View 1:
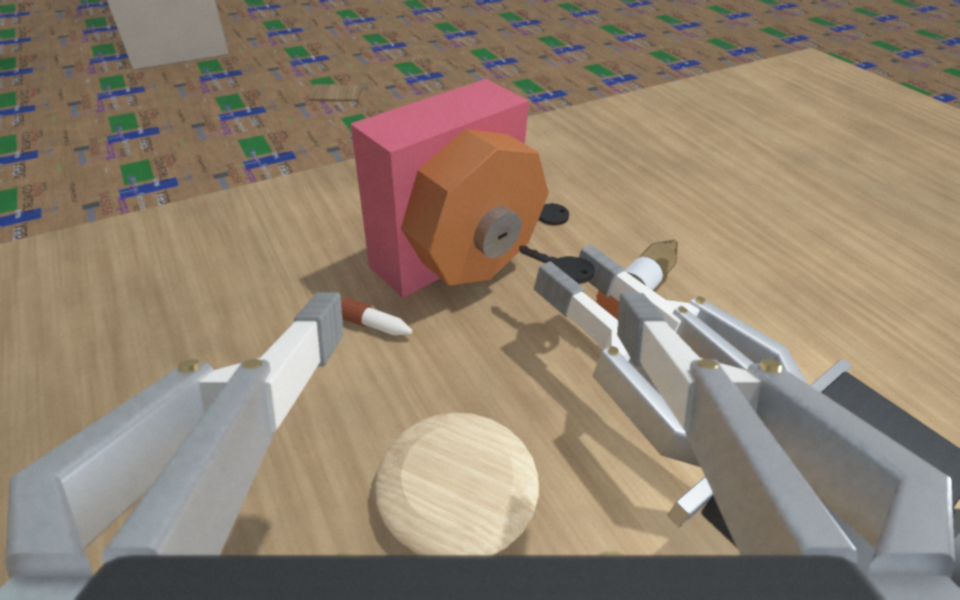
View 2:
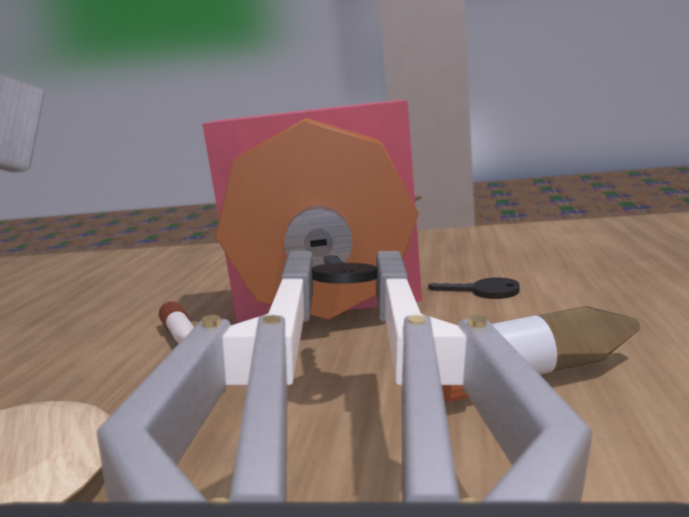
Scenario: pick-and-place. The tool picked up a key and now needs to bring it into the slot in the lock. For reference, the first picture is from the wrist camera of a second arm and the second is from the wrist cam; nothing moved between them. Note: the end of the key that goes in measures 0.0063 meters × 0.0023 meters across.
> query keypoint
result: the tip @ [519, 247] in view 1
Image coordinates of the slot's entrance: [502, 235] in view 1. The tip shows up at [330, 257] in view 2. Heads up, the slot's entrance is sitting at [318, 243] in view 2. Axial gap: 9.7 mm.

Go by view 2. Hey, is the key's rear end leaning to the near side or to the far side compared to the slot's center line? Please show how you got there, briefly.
Tip at [330, 257]
30 mm back along its center line: [342, 270]
If it were straight, that would be at [331, 281]
The difference has a component of 10.6 px to the near side
At about 2.68 px/mm, that's 10.6 / 2.68 = 4.0 mm
Its rear end leans asin(4.0 / 30) = 8° that way, so its tip points to the far side
So: Near side
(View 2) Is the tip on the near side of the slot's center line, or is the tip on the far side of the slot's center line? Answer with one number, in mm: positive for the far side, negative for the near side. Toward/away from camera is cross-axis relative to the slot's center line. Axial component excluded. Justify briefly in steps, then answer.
View 2: tip at [330, 257], slot at [318, 243]
View 1: tip at [519, 247], slot at [502, 235]
Let g be the gap along the axis, d the offset away from view 2's camera, and s the offset to the right in view 2
s ≈ 4.8 mm
In view 2 it looks 5.9 mm out along the axis: 0.25 g + 0.97 d - 0.04 s = 5.9
In view 1 it looks 11.5 mm out along the axis: 0.83 g + 0.37 d + 0.43 s = 11.5
Solving: g = 9.7 mm, d = 3.8 mm
So: 3.8
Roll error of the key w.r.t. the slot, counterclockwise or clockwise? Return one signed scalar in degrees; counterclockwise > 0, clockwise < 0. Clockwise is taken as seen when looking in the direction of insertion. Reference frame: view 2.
-6
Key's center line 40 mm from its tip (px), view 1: [580, 273]
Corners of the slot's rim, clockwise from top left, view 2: [309, 240], [326, 238], [327, 245], [310, 247]
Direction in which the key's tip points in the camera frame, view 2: [-0.17, -0.15, 0.98]
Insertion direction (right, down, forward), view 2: [-0.04, -0.28, 0.96]
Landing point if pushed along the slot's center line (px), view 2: [330, 251]
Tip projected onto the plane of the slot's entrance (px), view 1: [507, 238]
